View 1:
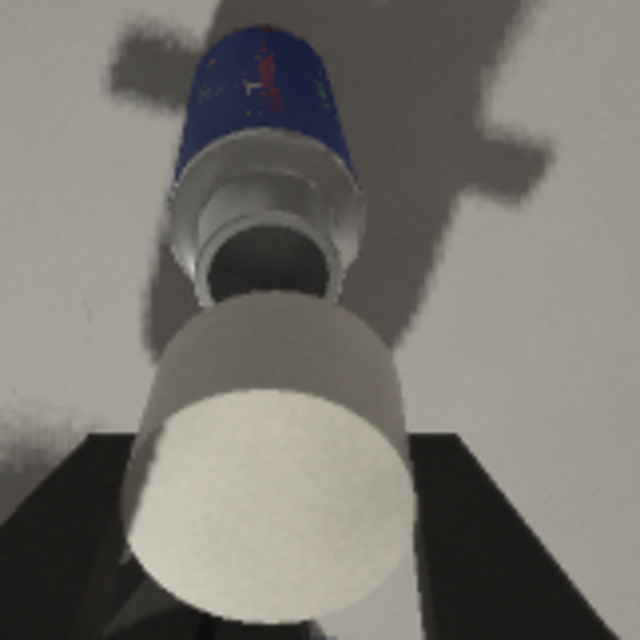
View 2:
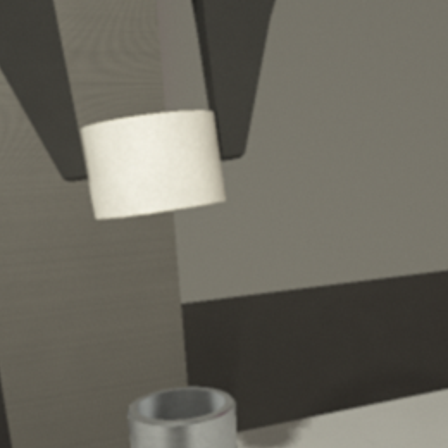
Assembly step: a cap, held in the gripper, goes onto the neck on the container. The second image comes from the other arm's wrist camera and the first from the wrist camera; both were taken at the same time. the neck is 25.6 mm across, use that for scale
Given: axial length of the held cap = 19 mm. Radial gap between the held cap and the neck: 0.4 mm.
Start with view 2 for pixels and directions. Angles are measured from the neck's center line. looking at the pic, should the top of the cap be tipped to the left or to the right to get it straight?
right
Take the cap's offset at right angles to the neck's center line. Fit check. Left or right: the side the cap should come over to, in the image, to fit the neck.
Right
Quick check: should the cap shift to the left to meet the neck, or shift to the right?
It should shift to the right.
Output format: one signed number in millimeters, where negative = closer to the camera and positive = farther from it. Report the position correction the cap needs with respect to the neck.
-9
